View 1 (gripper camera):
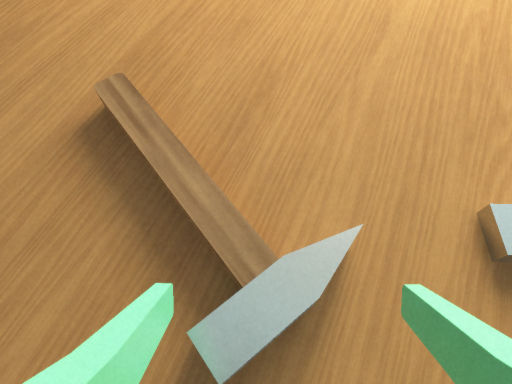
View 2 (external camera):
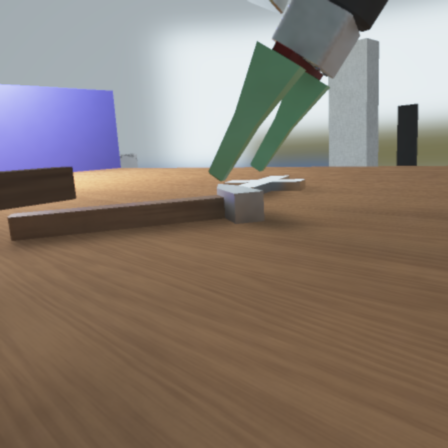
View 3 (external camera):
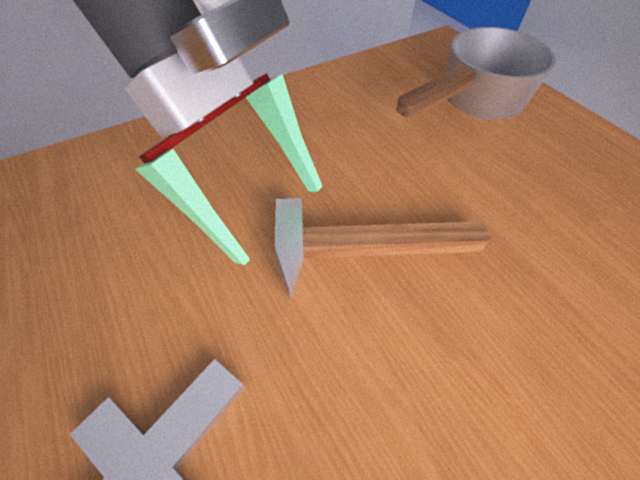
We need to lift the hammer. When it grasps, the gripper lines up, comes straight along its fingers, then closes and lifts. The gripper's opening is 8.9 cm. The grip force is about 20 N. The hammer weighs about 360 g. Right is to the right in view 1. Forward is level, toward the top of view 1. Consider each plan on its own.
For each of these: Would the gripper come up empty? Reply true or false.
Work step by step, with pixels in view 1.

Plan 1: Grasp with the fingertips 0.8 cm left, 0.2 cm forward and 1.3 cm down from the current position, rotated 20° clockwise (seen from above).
Open fingertips: (173, 264) and (370, 339)
Their height above the table: 2.4 cm
Way in: clear.
The fingers overlap it by 0.4 cm from their tips.
They meet a corner or a slope.
That's too steep for friction to hold.
Answer: true

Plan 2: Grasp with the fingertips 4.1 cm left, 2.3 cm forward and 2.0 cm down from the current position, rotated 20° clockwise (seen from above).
Open fingertips: (116, 228) and (284, 290)
Their height above the table: 1.7 cm
Way in: a finger hits the hammer at (277, 312).
Answer: true
